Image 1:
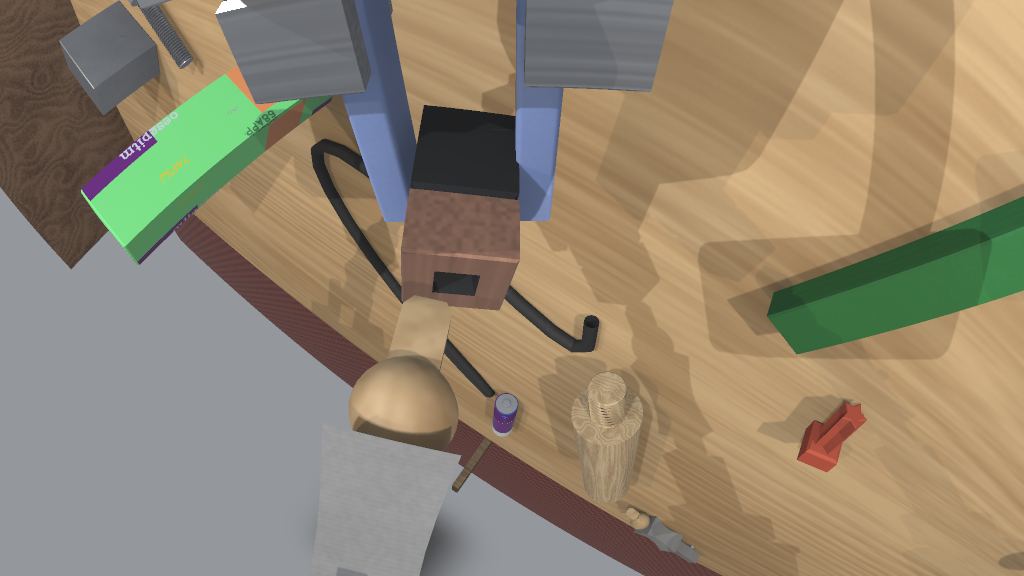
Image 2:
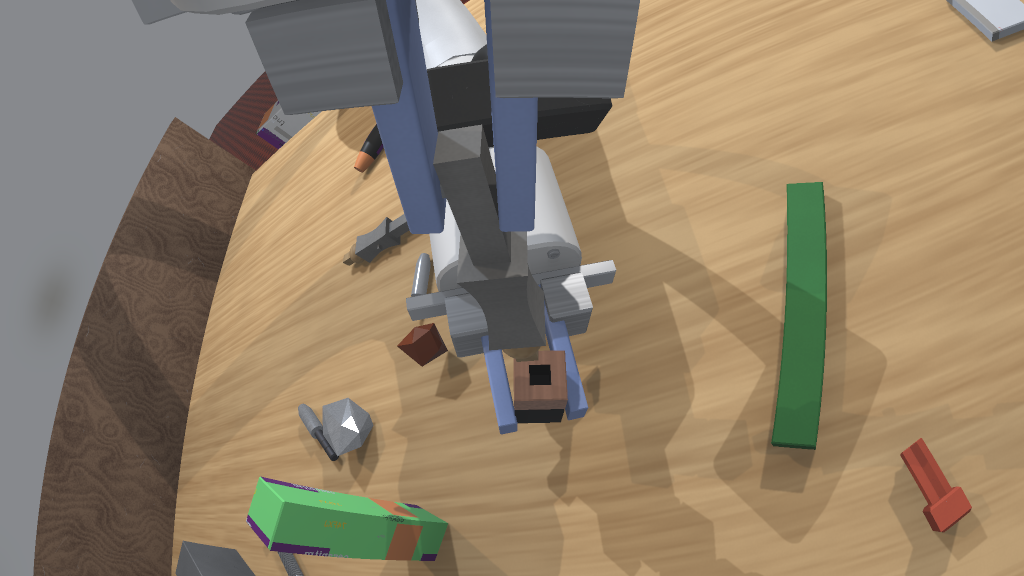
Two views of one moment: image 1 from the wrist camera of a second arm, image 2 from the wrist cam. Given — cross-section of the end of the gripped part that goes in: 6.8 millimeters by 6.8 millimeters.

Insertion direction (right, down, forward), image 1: [0.00, -0.88, 0.47]
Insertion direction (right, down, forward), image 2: [0.02, 0.49, 0.87]

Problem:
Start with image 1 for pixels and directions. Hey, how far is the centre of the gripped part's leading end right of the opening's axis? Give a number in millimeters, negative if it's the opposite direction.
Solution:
-3.6

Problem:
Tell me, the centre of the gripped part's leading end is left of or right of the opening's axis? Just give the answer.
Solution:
Left
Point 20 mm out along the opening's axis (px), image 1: [448, 409]
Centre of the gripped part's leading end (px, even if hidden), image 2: [528, 354]
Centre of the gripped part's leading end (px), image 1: [429, 306]
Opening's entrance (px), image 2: [540, 374]
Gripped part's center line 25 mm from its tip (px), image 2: [515, 314]

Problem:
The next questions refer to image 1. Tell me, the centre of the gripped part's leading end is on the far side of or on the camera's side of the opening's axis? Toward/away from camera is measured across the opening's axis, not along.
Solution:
Camera's side

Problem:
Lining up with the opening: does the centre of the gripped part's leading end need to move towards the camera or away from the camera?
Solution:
Away
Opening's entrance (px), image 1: [455, 284]

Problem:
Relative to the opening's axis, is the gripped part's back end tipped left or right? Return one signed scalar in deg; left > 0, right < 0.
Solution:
8.6
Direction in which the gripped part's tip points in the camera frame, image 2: [0.17, 0.54, 0.82]
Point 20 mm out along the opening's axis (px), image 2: [542, 351]
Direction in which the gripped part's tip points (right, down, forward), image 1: [0.14, -0.82, 0.55]
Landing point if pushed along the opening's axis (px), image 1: [433, 267]
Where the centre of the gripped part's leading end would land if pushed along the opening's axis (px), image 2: [528, 361]

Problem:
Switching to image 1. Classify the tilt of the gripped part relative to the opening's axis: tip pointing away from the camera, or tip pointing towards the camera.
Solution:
Away

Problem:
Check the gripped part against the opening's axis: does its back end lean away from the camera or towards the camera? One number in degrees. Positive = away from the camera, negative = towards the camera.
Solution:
-4.5
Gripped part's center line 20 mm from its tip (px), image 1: [396, 442]
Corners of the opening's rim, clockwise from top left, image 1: [434, 271], [480, 275], [474, 296], [432, 292]

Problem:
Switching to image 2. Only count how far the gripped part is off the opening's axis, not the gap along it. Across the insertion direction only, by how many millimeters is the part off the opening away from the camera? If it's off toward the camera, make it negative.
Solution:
+4.3 mm

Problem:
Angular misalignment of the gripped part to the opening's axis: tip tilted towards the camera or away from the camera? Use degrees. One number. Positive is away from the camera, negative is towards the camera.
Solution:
-3.5
